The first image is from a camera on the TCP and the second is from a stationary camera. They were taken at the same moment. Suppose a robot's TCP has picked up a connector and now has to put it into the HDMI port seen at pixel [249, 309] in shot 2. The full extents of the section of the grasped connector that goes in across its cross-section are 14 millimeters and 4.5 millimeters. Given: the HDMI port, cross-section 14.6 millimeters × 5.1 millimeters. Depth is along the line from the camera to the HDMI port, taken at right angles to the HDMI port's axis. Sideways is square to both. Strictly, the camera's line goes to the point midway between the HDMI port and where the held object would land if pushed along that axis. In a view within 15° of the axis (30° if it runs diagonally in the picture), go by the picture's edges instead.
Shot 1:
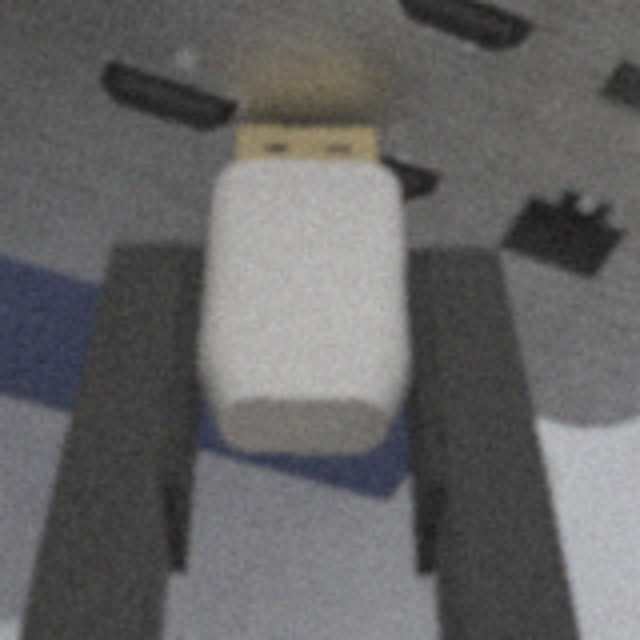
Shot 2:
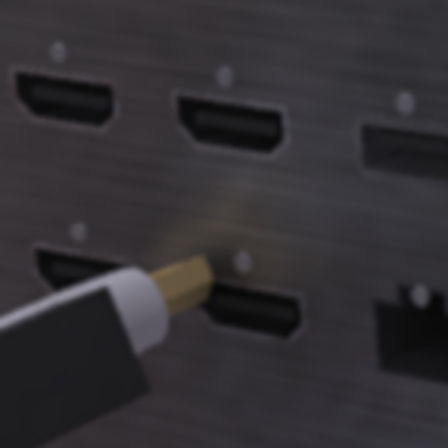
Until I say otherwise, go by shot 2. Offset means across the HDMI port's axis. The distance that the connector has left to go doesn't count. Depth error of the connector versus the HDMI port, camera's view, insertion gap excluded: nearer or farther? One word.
farther
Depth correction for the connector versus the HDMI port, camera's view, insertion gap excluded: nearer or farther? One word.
nearer
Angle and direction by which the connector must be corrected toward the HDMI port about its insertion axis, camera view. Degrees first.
23.0° clockwise
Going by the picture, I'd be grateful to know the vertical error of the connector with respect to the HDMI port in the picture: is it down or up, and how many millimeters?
Up, 5.6 mm
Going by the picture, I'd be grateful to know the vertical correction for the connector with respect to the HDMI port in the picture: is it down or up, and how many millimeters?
Down, 5.6 mm
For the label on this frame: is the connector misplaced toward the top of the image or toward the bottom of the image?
Top
